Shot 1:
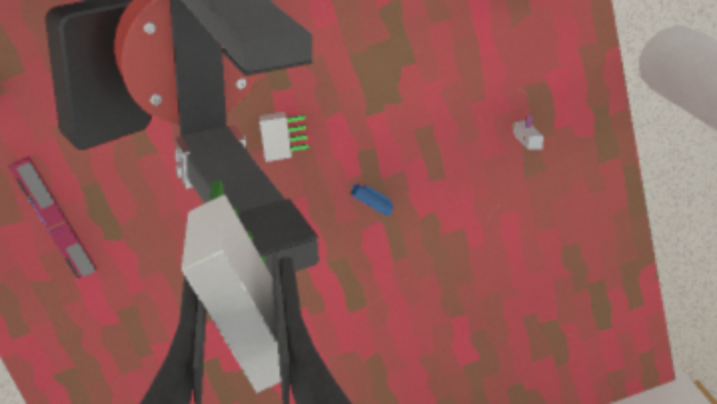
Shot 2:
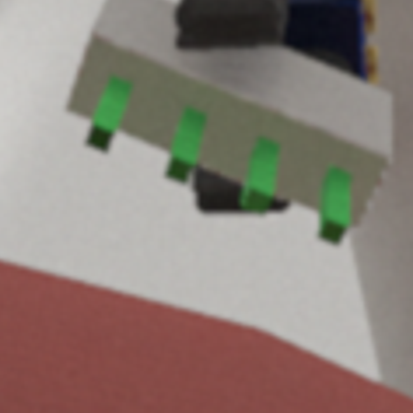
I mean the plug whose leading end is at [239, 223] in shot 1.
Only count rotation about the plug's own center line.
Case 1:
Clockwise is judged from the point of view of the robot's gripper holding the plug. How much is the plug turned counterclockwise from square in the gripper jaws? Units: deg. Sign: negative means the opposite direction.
+26
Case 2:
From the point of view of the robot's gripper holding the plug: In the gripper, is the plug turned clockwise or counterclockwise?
counterclockwise
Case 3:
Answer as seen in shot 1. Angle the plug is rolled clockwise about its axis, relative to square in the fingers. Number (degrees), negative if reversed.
-26
